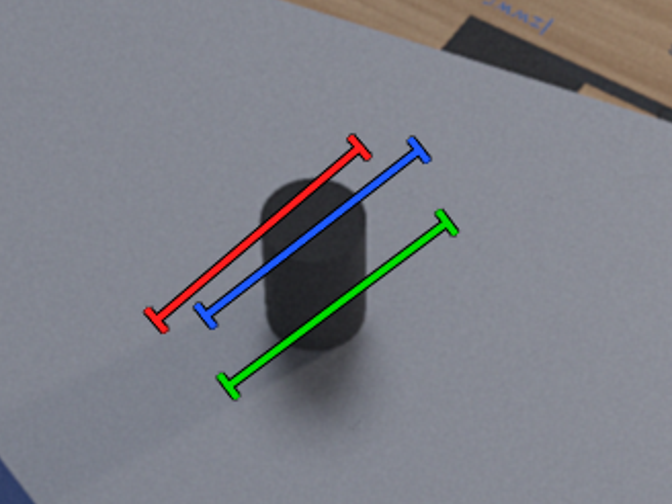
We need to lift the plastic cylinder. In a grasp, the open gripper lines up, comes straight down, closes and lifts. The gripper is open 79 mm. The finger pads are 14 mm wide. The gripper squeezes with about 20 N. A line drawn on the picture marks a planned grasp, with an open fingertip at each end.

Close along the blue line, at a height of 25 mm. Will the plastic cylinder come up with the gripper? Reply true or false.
true
